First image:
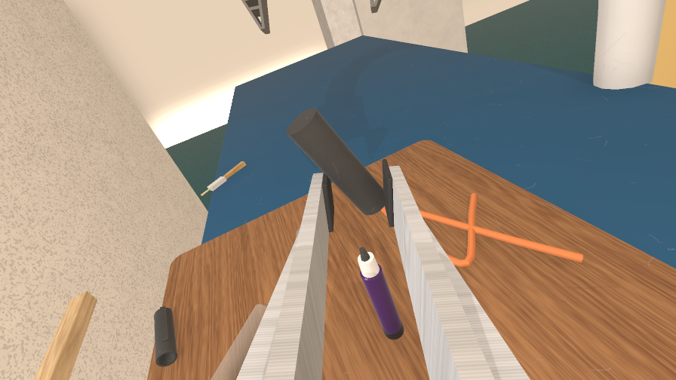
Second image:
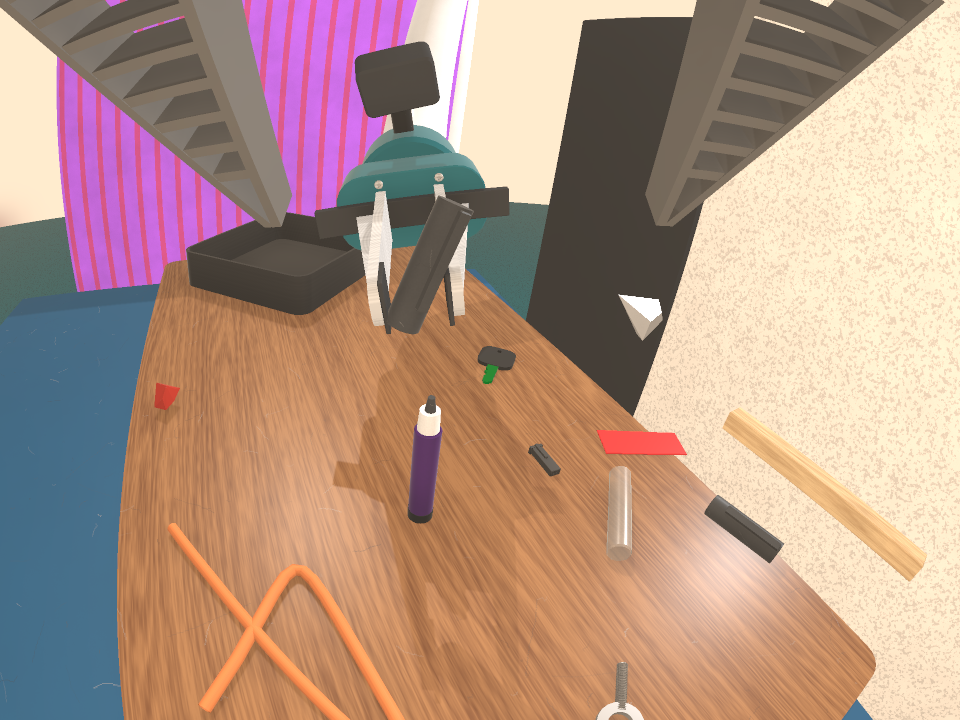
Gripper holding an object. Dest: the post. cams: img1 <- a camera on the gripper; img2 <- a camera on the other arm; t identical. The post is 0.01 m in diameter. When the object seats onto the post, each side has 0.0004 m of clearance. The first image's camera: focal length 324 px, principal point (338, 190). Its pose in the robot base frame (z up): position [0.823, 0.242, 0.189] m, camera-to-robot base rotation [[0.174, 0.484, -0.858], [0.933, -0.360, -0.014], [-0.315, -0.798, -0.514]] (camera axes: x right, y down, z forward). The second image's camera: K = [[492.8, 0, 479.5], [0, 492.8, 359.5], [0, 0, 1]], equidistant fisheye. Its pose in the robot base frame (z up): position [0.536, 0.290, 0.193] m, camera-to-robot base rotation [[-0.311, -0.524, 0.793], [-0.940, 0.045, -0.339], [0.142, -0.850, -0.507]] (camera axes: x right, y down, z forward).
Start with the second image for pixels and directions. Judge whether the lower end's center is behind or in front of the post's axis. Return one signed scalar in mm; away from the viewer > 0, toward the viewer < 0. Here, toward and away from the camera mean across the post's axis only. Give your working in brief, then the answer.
The second image: lower end at (402, 325), post at (431, 397)
The first image: lower end at (374, 202), post at (362, 249)
Let g be the gap along the axis, d the offset away from the second image's camera, and s the offset to the right in the second image
s ≈ -14.4 mm
In the second image it looks 26.2 mm out along the axis: 0.81 g + 0.58 d + 0.03 s = 26.2
In the first image it looks 17.1 mm out along the axis: 0.74 g - 0.65 d + 0.18 s = 17.1
Solving: g = 30.1 mm, d = 3.9 mm
=> 3.9
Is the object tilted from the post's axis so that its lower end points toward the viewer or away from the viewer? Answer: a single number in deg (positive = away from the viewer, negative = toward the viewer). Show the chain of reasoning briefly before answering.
If it were straight, the object would be seen about 62° from end-on
It's seen about 71° from end-on
Its top leans 71 - 62 = 9° away from the viewer, so its lower end points toward the viewer
=> -9
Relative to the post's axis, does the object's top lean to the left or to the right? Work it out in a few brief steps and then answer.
Lower end at (402, 325)
50 mm back along its center line: (454, 206)
If it were straight, that would be at (413, 198)
The difference has a component of 42.1 px to the right
At about 2.82 px/mm, that's 42.1 / 2.82 = 14.9 mm
Its top leans asin(14.9 / 50) = 17° that way, so its lower end points to the left
=> Right
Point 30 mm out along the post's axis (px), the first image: (344, 204)
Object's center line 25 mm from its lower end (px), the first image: (342, 167)
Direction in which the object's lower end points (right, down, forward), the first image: [0.59, 0.61, 0.53]
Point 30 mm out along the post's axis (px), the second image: (438, 333)
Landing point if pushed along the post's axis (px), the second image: (397, 388)
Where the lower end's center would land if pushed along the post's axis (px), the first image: (389, 249)
